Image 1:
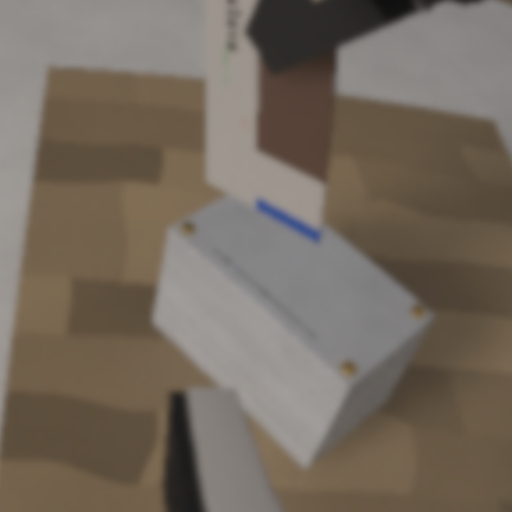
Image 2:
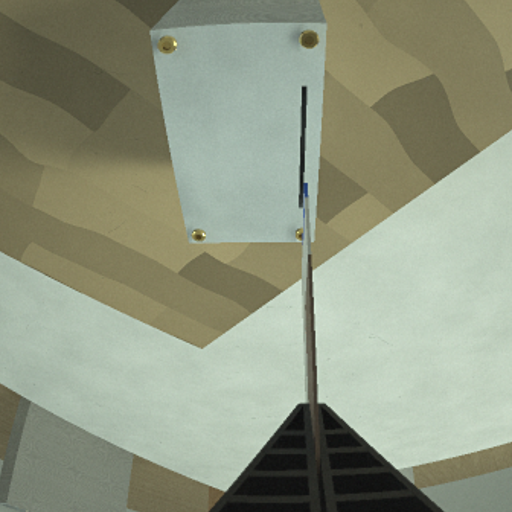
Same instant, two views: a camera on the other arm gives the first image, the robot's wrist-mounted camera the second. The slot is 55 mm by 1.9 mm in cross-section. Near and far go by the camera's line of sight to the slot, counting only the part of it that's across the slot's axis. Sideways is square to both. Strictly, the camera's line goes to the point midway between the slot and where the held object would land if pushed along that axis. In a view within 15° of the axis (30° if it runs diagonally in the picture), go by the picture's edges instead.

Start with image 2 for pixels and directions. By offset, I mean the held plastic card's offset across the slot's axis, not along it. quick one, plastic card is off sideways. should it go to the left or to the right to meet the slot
to the right
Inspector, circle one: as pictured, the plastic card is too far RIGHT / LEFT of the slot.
Left
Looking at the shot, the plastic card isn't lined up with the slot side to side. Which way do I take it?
Right
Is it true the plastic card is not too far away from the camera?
No
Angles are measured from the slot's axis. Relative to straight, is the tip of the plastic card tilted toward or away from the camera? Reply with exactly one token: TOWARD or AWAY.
TOWARD
